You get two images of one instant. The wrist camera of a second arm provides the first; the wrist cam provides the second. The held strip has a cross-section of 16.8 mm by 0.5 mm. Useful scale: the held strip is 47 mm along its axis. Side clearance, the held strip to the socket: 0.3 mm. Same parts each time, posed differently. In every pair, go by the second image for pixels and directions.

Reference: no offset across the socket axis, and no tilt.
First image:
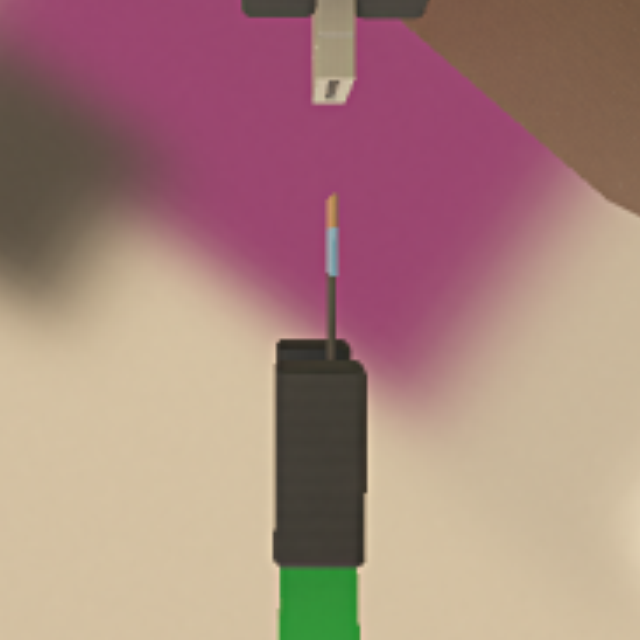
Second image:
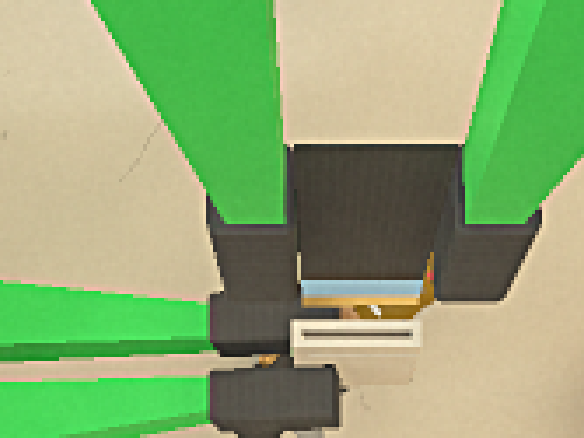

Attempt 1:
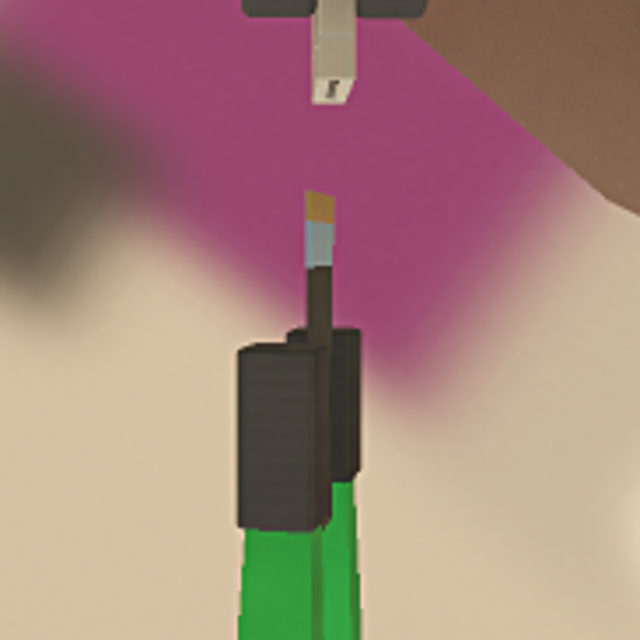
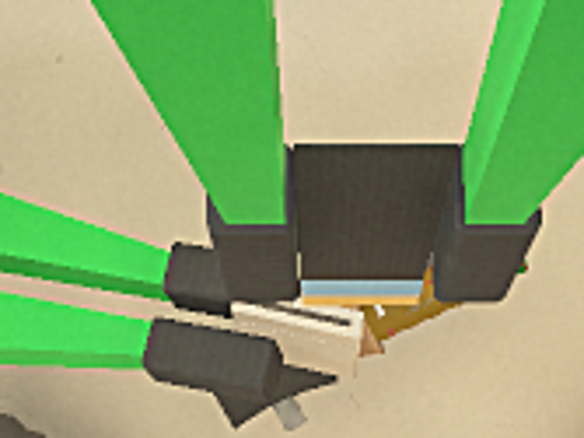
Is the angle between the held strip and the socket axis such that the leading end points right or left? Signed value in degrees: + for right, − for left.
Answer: 0
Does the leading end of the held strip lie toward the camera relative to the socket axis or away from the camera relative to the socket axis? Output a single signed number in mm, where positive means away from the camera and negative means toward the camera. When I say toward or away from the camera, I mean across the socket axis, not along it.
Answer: -3

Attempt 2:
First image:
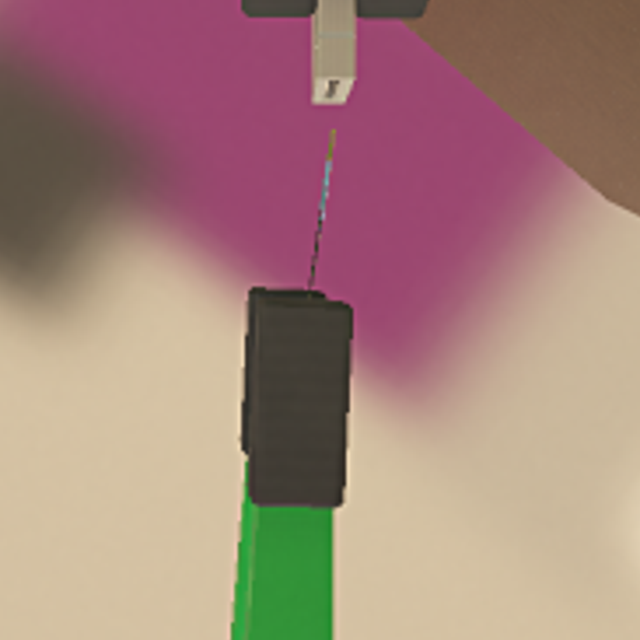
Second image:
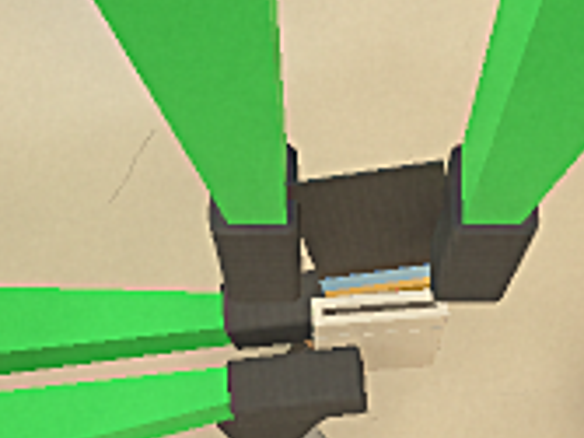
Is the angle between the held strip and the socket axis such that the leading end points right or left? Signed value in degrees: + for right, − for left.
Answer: 5
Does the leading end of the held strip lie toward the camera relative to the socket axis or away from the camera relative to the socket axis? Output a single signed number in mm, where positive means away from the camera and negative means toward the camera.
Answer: 0

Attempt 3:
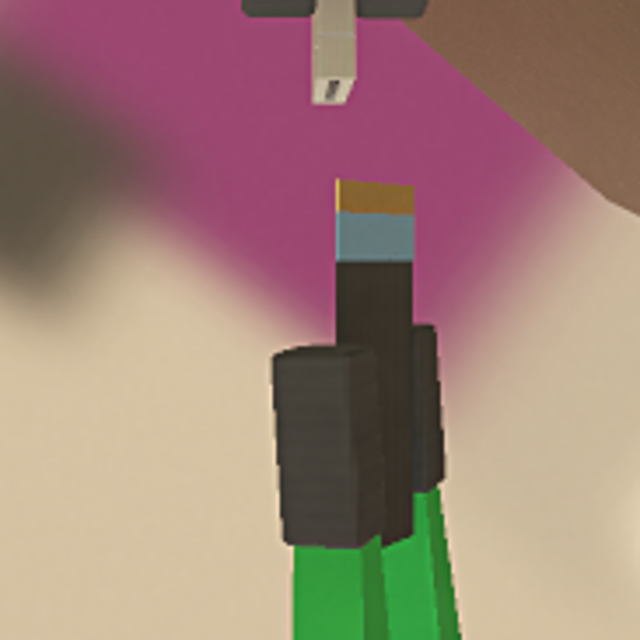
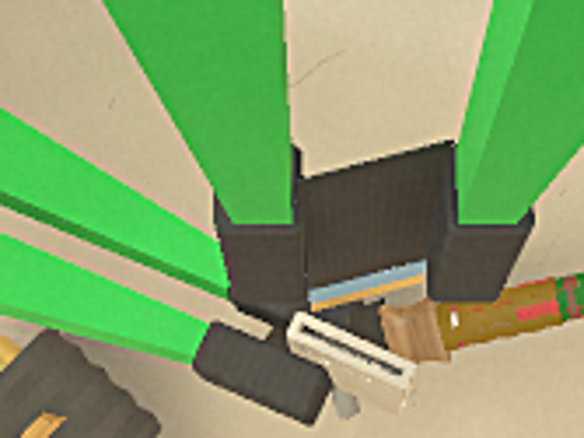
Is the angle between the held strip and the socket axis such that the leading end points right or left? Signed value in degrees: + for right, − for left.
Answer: 0
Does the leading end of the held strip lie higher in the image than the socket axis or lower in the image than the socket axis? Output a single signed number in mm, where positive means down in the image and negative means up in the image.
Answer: -5
